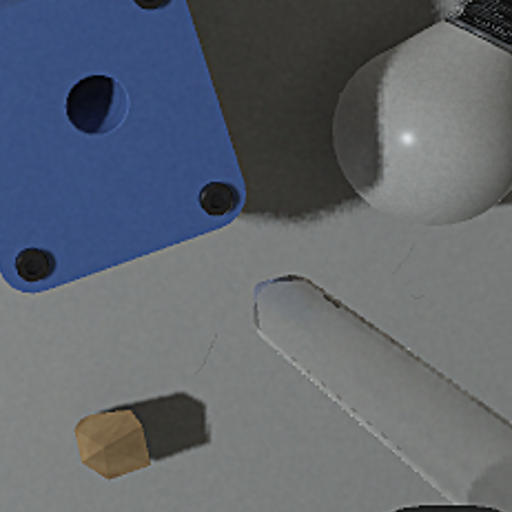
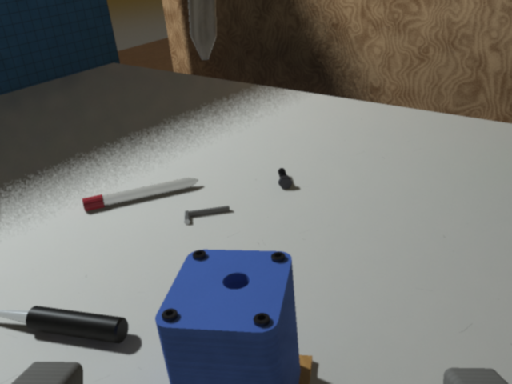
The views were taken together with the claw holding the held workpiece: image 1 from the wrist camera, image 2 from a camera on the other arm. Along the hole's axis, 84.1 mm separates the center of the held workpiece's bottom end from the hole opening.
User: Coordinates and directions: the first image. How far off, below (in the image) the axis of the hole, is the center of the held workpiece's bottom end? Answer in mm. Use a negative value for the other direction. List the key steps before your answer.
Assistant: Leading end at (262, 290), hole at (97, 105)
Gap along the axis ≈ 84.1 mm
Pushed straight in, it lands at (93, 103)
Its miss has a component of 1.9 px toward the top of the picture
Scale that way ≈ 5.85 px/mm
Offset = 1.9 / 5.85 = 0.3 mm
So: -0.3
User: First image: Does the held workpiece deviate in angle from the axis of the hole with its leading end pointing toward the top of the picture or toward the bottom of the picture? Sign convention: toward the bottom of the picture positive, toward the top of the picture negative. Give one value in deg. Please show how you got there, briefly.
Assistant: Leading end at (262, 290)
30 mm back along its center line: (394, 394)
If it were straight, that would be at (373, 413)
The difference has a component of 18.0 px toward the top of the picture
At about 10.41 px/mm, that's 18.0 / 10.41 = 1.7 mm
Its back end leans asin(1.7 / 30) = 3° that way, so its leading end points toward the bottom of the picture
So: 3
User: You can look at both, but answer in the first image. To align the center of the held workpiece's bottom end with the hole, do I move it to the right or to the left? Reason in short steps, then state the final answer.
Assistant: Leading end at (262, 290), hole at (97, 105)
Gap along the axis ≈ 84.1 mm
Pushed straight in, it lands at (93, 103)
Its miss has a component of 4.5 px to the left
Scale that way ≈ 5.94 px/mm
Offset = 4.5 / 5.94 = 0.8 mm
So: Right
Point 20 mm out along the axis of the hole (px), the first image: (127, 137)
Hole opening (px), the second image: (236, 280)
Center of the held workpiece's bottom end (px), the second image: (204, 59)
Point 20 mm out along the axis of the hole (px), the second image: (230, 235)
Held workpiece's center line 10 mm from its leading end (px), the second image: (203, 26)
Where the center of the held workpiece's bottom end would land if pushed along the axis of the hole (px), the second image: (235, 279)
